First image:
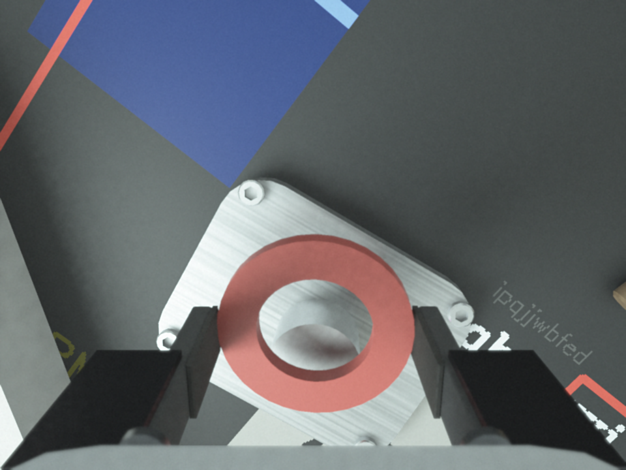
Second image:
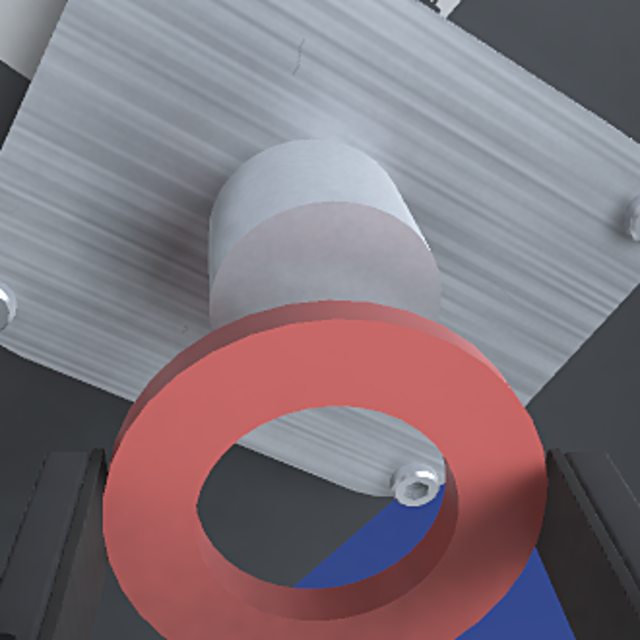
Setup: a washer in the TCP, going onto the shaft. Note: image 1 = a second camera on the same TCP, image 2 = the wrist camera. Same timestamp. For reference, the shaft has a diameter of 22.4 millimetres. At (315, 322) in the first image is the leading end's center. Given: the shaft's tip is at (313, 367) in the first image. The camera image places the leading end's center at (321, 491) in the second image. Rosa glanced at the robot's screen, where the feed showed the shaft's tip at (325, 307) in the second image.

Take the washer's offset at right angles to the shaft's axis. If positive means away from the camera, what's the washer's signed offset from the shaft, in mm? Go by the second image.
+14.8 mm
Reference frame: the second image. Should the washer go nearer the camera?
Yes
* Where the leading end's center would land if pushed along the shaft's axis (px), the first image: (317, 307)
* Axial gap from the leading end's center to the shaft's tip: 8.7 mm
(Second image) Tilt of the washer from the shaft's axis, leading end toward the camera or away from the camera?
Away
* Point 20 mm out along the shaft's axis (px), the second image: (363, 453)
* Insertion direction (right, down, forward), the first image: [0.05, -0.23, 0.97]
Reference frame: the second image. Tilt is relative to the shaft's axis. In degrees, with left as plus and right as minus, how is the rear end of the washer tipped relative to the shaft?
-2°
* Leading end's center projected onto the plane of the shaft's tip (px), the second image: (310, 430)
